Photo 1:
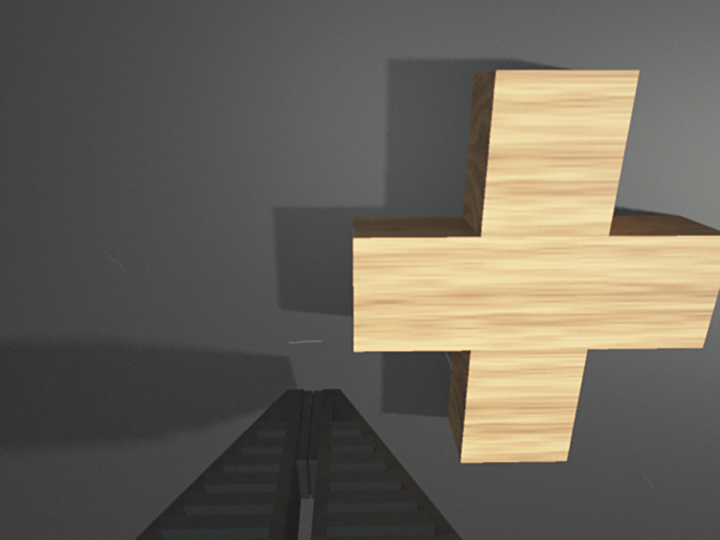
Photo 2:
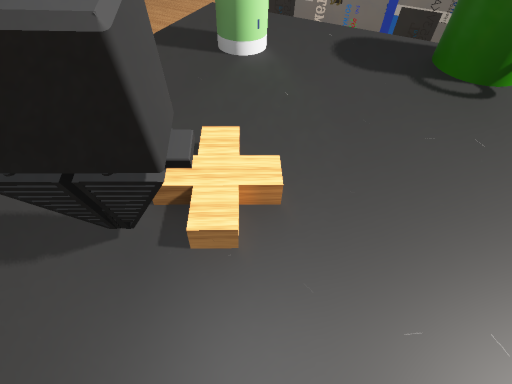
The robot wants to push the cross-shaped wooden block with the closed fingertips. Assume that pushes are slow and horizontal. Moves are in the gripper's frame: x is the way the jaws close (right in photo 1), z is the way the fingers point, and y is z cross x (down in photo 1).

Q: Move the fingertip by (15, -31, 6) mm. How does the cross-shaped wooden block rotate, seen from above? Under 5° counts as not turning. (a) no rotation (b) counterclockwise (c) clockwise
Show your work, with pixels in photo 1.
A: The push goes from (314, 407) to (375, 293).
In photo 1, it goes mostly up.
The center of mass is at (523, 280). Projected to the push's height, it's at (527, 285).
The push's line passes left of the center of mass.
Pushing up, left of the center of mass, turns it clockwise.
Answer: c
